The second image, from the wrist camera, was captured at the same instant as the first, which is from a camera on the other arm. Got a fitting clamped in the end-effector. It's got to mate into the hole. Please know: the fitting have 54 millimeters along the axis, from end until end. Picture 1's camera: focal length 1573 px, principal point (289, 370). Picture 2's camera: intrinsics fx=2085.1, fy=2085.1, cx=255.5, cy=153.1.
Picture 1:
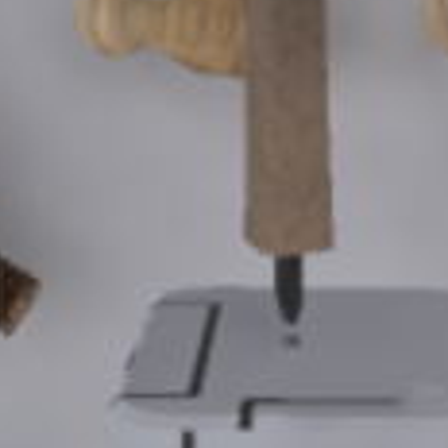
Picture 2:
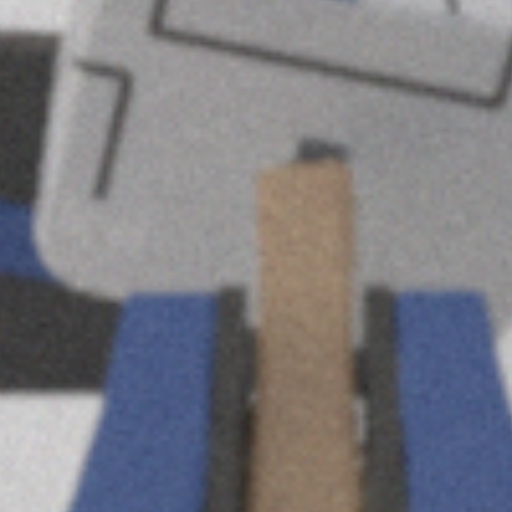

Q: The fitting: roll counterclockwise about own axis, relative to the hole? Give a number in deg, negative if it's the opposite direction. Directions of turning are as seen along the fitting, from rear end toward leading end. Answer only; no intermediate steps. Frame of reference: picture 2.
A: +19

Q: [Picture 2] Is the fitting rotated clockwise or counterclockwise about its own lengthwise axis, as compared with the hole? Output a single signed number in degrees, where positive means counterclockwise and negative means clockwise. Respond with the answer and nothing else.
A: +19
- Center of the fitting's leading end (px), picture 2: (305, 160)
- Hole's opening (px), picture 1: (289, 341)

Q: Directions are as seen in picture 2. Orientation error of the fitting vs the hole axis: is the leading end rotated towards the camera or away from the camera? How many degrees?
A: Away, 2 deg

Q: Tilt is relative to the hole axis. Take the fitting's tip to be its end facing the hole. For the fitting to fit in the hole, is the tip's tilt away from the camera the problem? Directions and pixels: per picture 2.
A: Yes

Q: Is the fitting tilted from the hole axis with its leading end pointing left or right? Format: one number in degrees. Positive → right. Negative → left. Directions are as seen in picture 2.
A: +2

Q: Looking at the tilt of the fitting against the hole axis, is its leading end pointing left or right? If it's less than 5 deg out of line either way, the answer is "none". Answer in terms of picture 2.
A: none
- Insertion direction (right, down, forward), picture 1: [0.00, 0.96, 0.29]
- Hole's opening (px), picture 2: (323, 150)
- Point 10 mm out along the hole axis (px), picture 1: (289, 232)
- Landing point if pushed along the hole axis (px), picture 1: (289, 346)
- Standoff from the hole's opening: 2 mm
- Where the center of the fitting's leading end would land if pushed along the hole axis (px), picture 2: (304, 147)
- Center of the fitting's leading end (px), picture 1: (289, 321)
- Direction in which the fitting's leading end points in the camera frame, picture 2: [0.02, -0.45, 0.89]
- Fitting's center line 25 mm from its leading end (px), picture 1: (285, 35)
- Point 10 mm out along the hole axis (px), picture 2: (329, 210)
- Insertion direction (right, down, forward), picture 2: [-0.02, -0.47, 0.88]

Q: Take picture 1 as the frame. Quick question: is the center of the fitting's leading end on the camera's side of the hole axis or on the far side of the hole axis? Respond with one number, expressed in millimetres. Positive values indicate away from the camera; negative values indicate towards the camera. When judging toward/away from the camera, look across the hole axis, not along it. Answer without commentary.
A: -2

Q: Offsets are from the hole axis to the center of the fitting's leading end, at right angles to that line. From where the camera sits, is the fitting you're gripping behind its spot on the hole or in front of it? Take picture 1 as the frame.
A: In front
